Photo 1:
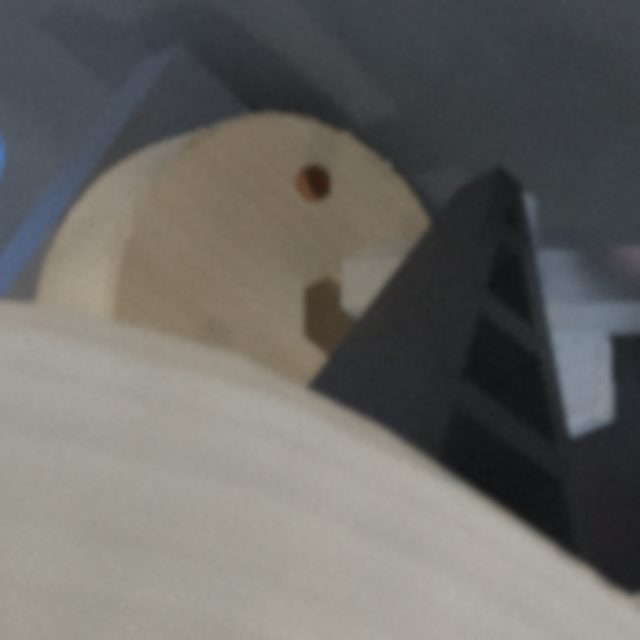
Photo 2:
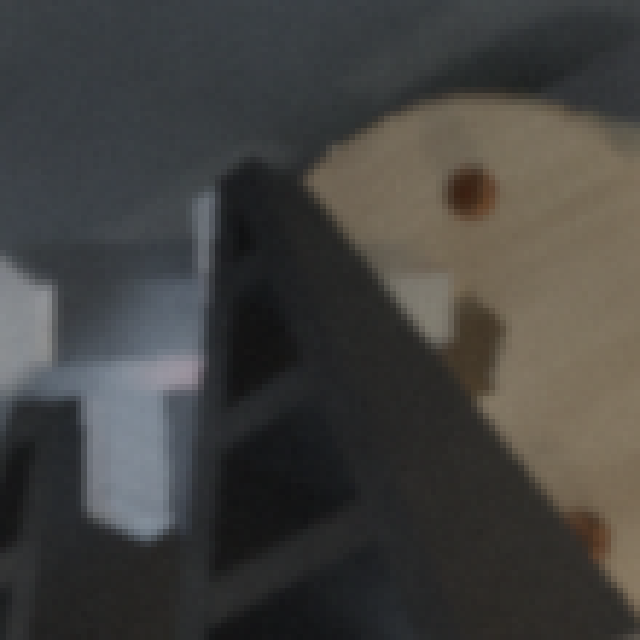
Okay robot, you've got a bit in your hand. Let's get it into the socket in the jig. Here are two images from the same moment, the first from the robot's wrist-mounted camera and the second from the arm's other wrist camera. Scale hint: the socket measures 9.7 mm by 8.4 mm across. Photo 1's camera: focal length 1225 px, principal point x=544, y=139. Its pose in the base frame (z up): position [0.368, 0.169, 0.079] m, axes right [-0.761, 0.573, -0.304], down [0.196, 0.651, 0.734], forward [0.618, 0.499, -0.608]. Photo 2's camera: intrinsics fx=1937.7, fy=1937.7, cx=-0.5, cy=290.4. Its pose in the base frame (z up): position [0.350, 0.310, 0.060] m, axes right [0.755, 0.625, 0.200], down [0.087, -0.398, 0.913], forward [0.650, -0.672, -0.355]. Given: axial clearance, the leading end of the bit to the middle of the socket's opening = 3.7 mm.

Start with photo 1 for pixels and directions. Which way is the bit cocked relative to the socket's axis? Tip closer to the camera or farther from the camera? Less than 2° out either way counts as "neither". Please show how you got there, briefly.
If it were straight, the bit would be seen about 42° from end-on
It's seen about 38° from end-on
Its back end leans 42 - 38 = 4° closer to the camera, so its tip points farther from the camera
=> farther

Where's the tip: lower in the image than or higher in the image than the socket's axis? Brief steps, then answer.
Tip at x=369, y=285, socket at x=334, y=315
Gap along the axis ≈ 3.7 mm
Pushed straight in, it lands at x=346, y=289
Its miss has a component of 24.1 px up in the image
Scale that way ≈ 9.44 px/mm
Offset = 24.1 / 9.44 = 2.6 mm
=> higher

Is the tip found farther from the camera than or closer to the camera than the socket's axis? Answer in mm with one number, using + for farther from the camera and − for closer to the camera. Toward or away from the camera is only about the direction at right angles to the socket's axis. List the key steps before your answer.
Photo 1: tip at x=369, y=285, socket at x=334, y=315
Photo 2: tip at x=408, y=305, socket at x=453, y=350
Let g be the gap along the axis, d the offset away from photo 1's camera, and s the offset downward in photo 1
s ≈ -2.6 mm
In photo 1 it looks 4.0 mm out along the axis: 0.65 g + 0.76 d + 0.01 s = 4.0
In photo 2 it looks 3.5 mm out along the axis: 0.59 g - 0.27 d - 0.76 s = 3.5
Solving: g = 3.6 mm, d = 2.2 mm
=> 2.2

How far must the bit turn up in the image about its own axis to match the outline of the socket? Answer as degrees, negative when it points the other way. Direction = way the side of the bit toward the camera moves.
5
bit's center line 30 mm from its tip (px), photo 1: x=581, y=278
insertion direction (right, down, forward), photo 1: [-0.76, 0.20, 0.62]
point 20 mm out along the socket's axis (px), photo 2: x=272, y=329
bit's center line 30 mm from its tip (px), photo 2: x=130, y=316
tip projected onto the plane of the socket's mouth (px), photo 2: x=438, y=309
